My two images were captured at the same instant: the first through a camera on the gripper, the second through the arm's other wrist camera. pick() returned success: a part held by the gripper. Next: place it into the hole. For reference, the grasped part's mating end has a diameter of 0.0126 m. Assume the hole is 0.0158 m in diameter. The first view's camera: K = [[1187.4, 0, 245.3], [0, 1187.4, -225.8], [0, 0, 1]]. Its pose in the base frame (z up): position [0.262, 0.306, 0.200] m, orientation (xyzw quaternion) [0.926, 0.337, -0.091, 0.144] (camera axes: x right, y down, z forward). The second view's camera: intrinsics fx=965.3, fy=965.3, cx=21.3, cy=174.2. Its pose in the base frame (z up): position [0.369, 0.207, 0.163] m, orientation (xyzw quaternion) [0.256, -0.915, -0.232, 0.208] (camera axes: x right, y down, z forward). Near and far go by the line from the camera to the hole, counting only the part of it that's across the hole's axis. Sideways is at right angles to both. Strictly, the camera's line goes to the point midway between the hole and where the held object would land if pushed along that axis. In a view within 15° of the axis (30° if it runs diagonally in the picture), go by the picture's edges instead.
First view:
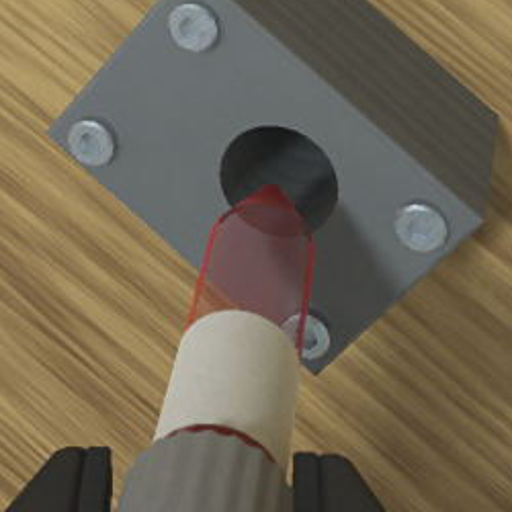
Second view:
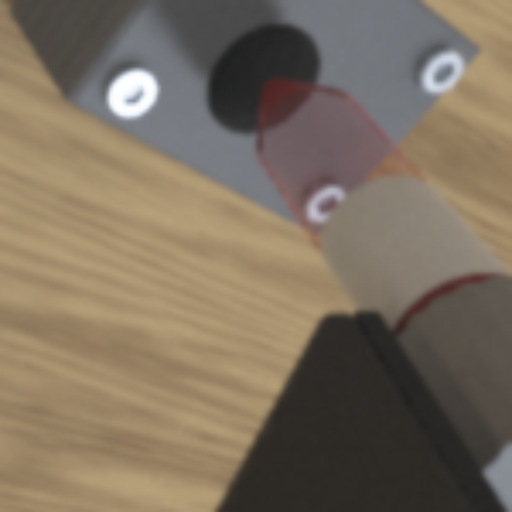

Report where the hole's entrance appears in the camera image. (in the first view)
(278, 182)

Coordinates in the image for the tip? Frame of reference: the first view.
(272, 194)

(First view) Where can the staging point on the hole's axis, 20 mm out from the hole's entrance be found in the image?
(235, 275)

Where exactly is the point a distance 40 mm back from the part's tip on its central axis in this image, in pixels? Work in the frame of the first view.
(223, 438)

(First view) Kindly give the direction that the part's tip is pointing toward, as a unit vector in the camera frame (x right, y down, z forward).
[0.14, -0.23, 0.96]

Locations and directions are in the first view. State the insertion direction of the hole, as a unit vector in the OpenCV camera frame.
[0.27, -0.21, 0.94]

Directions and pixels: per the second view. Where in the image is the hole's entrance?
(263, 80)

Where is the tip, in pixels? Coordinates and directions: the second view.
(274, 90)

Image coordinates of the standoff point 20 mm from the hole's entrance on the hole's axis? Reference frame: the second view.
(347, 162)

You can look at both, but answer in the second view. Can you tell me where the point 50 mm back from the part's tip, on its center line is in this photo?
(490, 370)

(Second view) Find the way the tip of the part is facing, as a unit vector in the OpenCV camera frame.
[-0.13, -0.53, 0.84]

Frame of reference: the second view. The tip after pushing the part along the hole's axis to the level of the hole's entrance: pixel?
(264, 79)

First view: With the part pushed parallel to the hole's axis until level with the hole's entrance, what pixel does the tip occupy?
(278, 182)

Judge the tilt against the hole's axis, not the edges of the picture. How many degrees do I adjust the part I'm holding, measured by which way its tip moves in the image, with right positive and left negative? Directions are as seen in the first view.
7°

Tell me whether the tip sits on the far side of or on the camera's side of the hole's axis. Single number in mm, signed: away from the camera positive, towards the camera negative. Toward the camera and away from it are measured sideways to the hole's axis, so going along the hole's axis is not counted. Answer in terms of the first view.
0
